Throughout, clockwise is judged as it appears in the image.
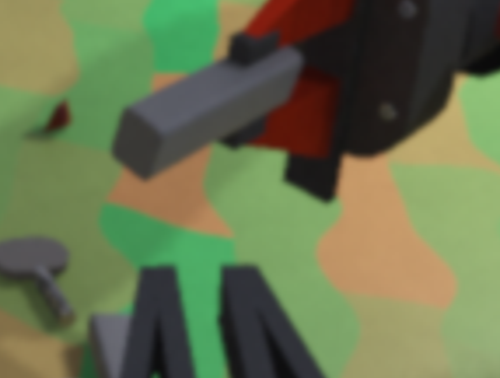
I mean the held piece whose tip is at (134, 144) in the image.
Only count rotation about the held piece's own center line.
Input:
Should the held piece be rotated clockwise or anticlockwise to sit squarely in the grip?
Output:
anticlockwise
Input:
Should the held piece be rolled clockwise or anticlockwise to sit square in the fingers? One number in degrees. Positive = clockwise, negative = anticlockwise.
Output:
-11
